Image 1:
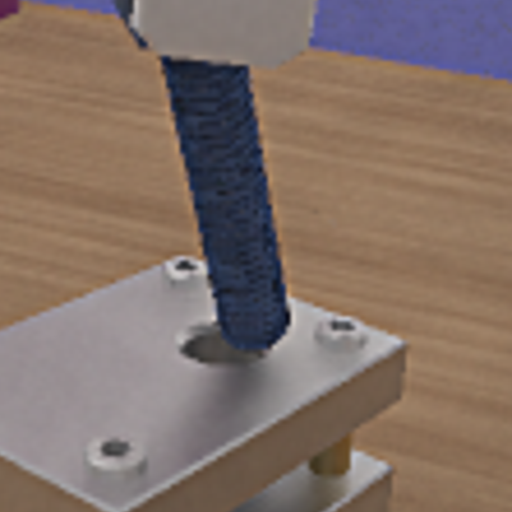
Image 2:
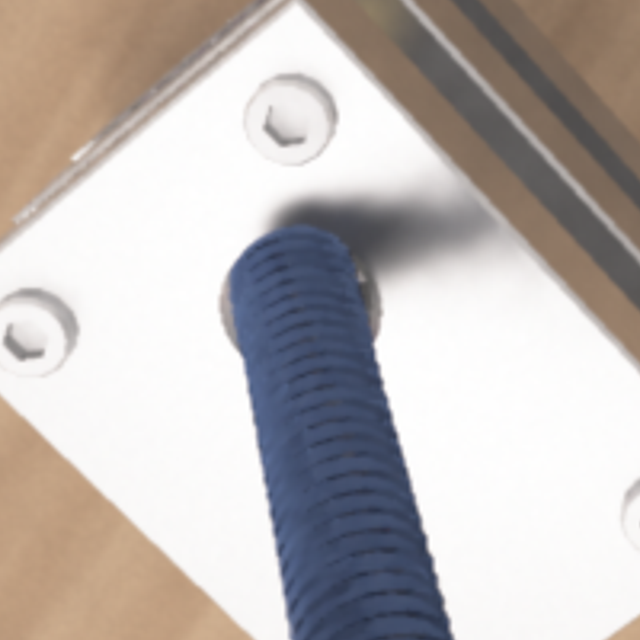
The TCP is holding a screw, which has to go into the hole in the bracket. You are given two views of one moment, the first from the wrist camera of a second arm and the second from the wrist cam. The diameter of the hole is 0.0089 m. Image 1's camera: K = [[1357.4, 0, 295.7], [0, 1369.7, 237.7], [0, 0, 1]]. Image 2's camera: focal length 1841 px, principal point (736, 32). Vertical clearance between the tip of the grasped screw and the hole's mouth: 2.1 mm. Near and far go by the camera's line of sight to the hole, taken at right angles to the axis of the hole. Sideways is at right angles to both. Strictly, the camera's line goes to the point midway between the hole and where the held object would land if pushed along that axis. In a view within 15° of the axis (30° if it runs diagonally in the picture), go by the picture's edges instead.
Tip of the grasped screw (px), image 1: (255, 325)
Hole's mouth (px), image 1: (223, 343)
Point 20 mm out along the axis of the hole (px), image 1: (232, 169)
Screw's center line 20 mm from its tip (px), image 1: (229, 190)
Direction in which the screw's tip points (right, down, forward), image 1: [0.11, 0.71, 0.70]
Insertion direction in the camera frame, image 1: [-0.07, 0.93, 0.37]
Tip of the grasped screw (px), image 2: (291, 273)
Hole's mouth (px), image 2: (300, 309)
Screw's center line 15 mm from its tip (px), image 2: (327, 435)
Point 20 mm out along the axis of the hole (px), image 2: (216, 468)
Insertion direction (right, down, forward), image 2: [0.00, -0.28, 0.96]
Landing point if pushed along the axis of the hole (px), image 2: (298, 260)
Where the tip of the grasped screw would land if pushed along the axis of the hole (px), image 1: (254, 342)
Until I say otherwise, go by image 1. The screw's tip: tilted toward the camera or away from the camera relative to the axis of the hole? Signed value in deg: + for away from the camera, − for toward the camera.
22.6
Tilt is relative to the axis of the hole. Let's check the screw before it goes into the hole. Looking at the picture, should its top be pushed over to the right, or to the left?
Right
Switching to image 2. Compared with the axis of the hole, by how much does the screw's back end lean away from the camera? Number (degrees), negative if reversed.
3.9
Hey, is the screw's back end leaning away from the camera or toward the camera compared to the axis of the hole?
Away
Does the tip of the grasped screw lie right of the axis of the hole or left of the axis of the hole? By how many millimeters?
Left, 1.6 mm
